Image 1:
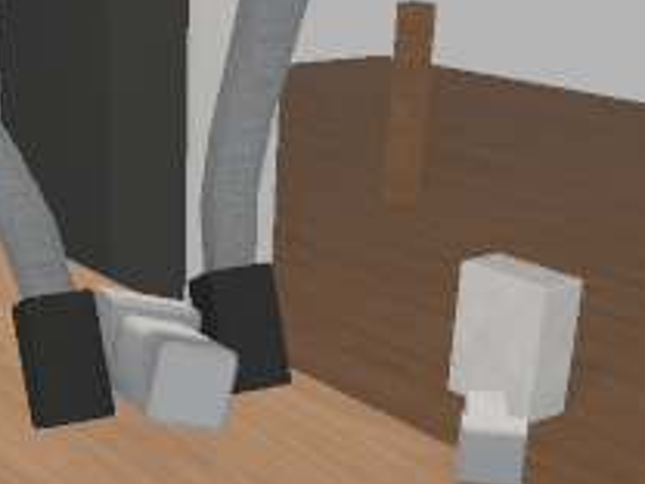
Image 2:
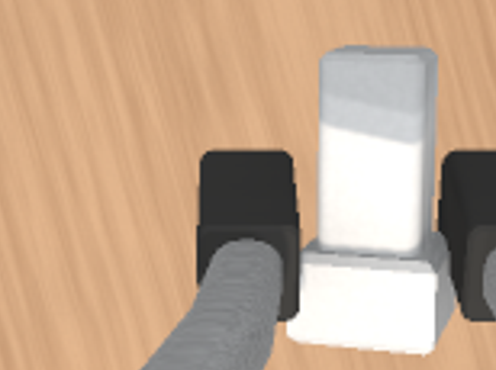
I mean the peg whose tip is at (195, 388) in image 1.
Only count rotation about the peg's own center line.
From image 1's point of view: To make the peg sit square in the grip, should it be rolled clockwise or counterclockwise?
Counterclockwise
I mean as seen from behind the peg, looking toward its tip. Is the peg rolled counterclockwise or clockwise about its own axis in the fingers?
Counterclockwise
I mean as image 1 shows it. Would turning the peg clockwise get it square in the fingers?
No
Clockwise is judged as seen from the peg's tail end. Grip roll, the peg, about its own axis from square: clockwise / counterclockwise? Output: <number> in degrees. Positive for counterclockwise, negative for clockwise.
18.1
